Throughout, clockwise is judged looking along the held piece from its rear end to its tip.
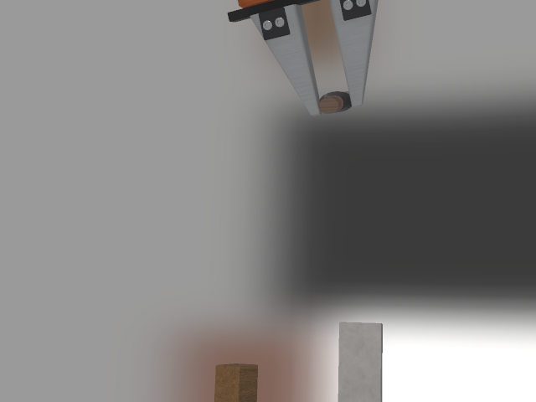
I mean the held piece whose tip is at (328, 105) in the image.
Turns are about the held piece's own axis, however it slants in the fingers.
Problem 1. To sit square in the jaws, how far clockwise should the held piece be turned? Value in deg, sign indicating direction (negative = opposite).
+9
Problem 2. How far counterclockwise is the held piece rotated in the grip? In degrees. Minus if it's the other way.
+9
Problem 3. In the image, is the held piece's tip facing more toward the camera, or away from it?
Toward
